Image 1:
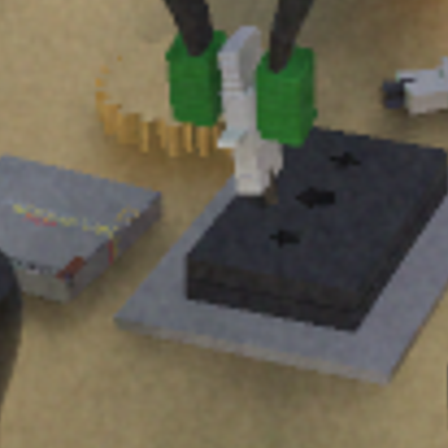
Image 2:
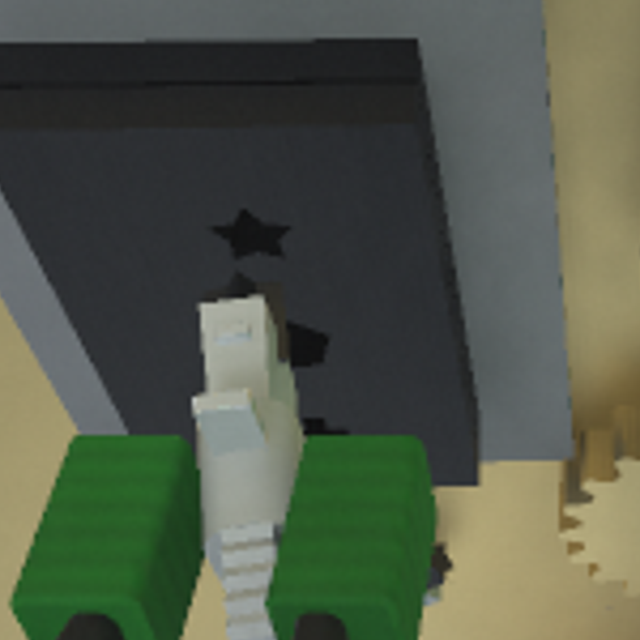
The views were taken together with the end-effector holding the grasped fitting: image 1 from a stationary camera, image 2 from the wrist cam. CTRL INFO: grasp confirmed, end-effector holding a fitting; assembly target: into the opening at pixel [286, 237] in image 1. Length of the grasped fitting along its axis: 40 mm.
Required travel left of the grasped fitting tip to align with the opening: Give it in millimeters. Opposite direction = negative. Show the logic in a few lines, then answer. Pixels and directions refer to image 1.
Tip at (264, 201), opening at (286, 237)
Gap along the axis ≈ 13.3 mm
Pushed straight in, it lands at (266, 252)
Its miss has a component of 20.6 px left
Scale that way ≈ 4.38 px/mm
Offset = 20.6 / 4.38 = 4.7 mm
Answer: -4.7

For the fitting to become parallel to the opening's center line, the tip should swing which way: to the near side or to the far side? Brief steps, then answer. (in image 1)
Tip at (264, 201)
30 mm back along its center line: (245, 80)
If it were straight, that would be at (261, 81)
The difference has a component of 3.2 px to the far side
At about 2.11 px/mm, that's 3.2 / 2.11 = 1.5 mm
Its rear end leans asin(1.5 / 30) = 3° that way, so its tip points to the near side
Answer: Far side

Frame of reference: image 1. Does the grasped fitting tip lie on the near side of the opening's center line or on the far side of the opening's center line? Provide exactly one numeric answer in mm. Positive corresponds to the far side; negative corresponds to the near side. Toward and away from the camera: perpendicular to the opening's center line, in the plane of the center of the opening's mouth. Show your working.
Image 1: tip at (264, 201), opening at (286, 237)
Image 2: tip at (245, 294), opening at (252, 236)
Let g be the gap along the axis, d the offset away from image 1's camera, and s the offset to the right in image 1
s ≈ -4.7 mm
In image 1 it looks 8.1 mm out along the axis: 0.86 g + 0.52 d = 8.1
In image 2 it looks -0.2 mm across the axis (right is positive): 0.61 d - 0.79 s = -0.2
Solving: g = 13.3 mm, d = -6.4 mm
Answer: -6.4

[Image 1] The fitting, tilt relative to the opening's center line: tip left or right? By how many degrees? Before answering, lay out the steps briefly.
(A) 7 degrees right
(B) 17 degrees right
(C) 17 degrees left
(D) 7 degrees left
Tip at (264, 201)
30 mm back along its center line: (245, 80)
If it were straight, that would be at (261, 81)
The difference has a component of 16.3 px left
At about 4.62 px/mm, that's 16.3 / 4.62 = 3.5 mm
Its rear end leans asin(3.5 / 30) = 7° that way, so its tip points right
Answer: A
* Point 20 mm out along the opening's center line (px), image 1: (284, 161)
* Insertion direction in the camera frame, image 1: [0.01, 0.84, 0.54]
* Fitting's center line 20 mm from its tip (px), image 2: (258, 472)
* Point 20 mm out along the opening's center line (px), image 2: (237, 398)
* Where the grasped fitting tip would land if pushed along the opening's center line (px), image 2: (255, 186)
